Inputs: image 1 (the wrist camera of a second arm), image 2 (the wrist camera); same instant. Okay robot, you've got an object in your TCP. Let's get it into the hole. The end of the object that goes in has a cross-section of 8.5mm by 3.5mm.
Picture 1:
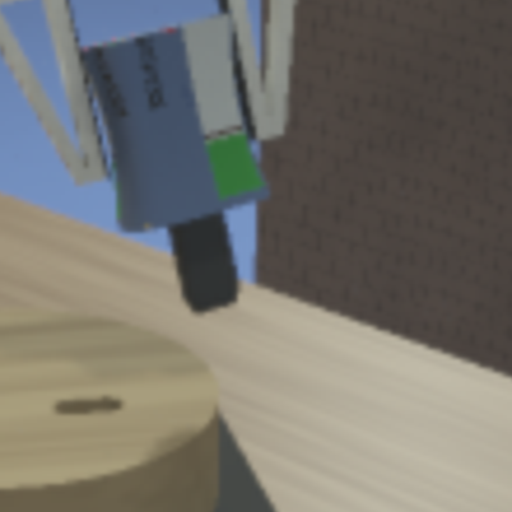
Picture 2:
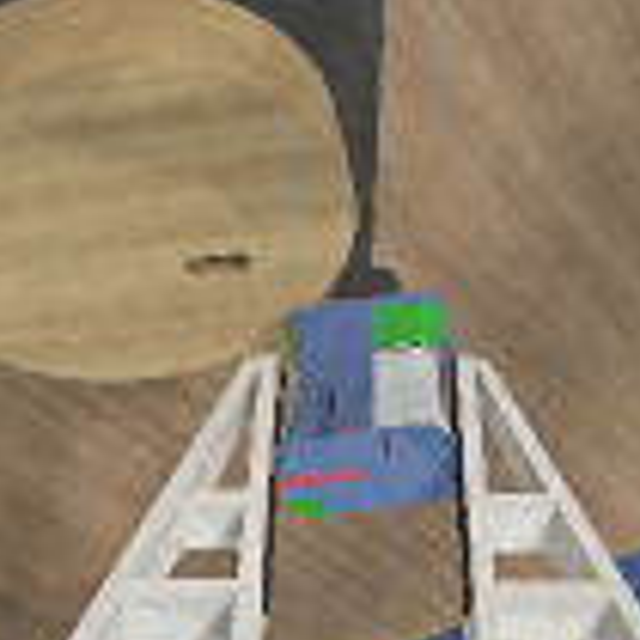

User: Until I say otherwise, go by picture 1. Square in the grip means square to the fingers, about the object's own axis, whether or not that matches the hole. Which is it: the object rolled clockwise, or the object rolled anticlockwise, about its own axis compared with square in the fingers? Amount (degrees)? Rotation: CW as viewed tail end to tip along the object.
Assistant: Unclear from this view: probably between 1 degree anticlockwise and 35 degrees anticlockwise. A closer look or another angle would help.
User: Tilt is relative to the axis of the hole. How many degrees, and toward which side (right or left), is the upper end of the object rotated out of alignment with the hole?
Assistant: 13° to the left
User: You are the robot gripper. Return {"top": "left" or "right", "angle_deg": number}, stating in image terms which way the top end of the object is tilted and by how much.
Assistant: {"top": "left", "angle_deg": 13}
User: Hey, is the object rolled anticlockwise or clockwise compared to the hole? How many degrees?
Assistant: Unclear from this view: somewhere between 11 degrees clockwise and 23 degrees anticlockwise. A closer look or another angle would help.
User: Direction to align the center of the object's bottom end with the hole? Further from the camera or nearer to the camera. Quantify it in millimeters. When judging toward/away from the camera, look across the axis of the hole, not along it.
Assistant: 10.3 mm nearer
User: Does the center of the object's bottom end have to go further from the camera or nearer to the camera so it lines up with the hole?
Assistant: Nearer
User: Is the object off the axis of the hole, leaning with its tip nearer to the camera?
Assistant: Yes
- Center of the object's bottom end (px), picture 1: [215, 307]
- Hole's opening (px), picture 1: [88, 405]
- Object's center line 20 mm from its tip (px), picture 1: [183, 164]
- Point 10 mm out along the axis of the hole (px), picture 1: [87, 337]
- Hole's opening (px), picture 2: [218, 268]
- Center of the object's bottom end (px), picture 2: [368, 276]
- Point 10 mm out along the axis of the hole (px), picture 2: [227, 323]
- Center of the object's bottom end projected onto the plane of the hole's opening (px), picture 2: [355, 220]
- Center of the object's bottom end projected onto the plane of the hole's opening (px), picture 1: [214, 376]
